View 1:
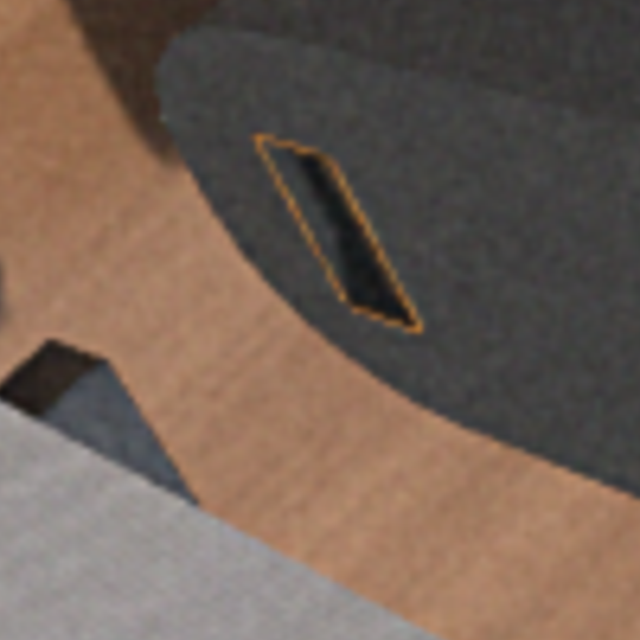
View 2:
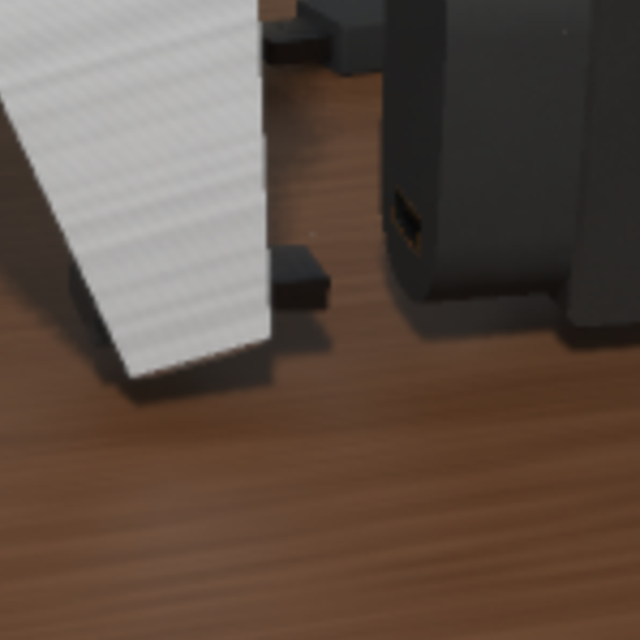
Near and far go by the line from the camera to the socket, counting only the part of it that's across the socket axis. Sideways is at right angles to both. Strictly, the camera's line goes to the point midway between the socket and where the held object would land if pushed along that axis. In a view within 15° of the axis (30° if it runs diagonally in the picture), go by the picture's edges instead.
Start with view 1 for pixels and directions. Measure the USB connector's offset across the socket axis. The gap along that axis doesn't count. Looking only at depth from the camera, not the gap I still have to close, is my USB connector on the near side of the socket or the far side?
It's on the far side.

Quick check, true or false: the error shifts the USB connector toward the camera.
False

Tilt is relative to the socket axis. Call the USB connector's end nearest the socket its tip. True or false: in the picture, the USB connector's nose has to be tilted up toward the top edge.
False

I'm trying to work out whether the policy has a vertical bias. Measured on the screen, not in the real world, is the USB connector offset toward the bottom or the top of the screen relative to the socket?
Bottom

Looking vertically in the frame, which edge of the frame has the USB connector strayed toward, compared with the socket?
The bottom edge

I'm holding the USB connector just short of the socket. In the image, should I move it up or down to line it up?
up
